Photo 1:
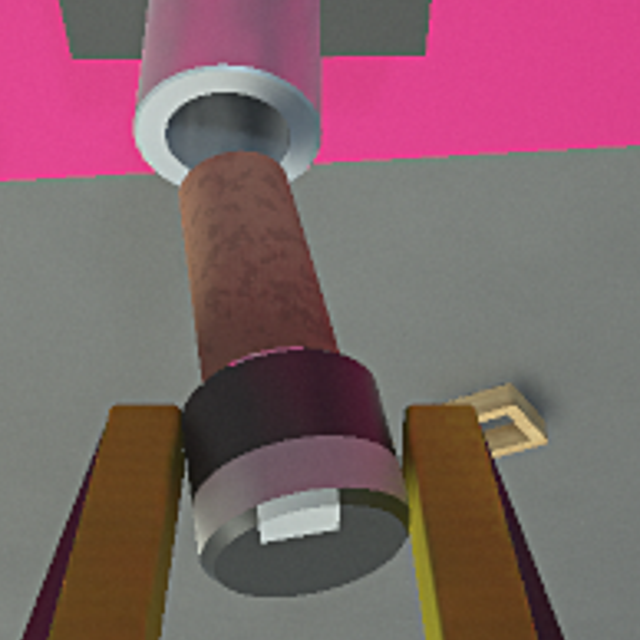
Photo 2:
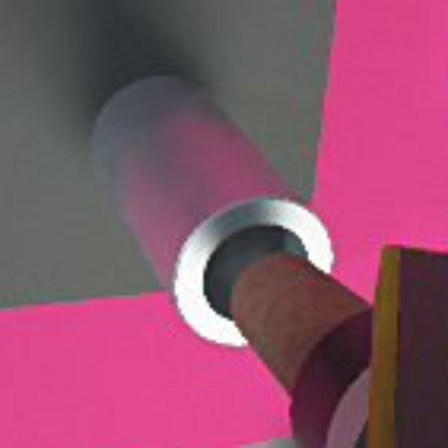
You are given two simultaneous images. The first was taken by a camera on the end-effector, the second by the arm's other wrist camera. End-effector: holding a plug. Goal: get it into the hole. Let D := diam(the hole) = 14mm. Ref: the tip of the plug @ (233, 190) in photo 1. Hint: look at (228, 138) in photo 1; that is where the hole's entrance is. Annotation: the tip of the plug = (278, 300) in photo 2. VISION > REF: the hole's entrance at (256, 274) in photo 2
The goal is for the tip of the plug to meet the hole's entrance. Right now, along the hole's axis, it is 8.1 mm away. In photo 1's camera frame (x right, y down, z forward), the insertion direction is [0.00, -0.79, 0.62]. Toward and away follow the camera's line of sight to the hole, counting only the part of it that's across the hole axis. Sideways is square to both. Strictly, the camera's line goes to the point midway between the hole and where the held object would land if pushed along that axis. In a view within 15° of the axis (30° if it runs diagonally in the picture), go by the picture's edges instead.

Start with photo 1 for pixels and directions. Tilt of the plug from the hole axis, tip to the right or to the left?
left
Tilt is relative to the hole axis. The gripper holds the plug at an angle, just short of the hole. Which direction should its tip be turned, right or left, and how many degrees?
Right, 10 degrees
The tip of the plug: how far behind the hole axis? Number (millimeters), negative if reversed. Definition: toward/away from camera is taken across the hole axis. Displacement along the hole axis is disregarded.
-0.4
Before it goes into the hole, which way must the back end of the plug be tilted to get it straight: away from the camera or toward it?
The back end must be tilted 3° away from the camera.
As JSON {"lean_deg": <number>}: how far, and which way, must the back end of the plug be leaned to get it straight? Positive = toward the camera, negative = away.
{"lean_deg": -3}
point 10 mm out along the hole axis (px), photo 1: (224, 206)
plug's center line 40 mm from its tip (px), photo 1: (305, 531)
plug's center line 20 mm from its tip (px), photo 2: (346, 365)
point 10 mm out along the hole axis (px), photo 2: (286, 315)
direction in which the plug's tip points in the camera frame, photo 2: [-0.44, -0.27, 0.86]
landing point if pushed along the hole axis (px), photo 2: (254, 267)
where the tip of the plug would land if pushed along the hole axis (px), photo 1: (236, 136)
